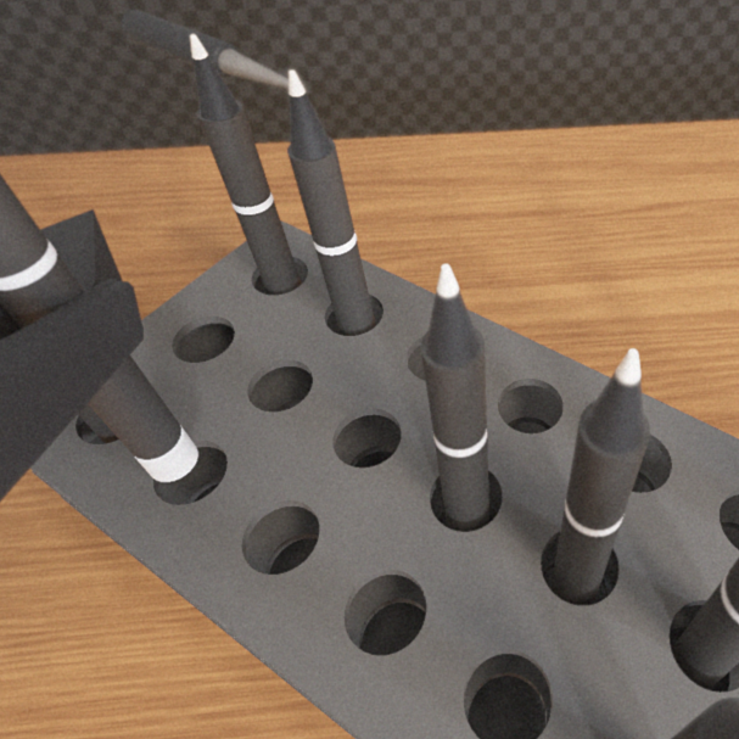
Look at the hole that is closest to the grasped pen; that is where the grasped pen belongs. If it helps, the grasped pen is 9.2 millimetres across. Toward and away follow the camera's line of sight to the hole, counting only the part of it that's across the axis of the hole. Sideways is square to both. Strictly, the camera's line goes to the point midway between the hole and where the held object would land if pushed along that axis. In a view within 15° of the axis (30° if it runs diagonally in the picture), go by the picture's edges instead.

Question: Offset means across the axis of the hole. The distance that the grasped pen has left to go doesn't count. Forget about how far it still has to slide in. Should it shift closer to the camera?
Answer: No
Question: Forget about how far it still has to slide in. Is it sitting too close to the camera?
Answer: Yes
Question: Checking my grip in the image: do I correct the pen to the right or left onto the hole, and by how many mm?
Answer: Right, 1.2 mm
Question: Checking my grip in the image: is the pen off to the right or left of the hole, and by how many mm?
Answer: Left, 1.2 mm
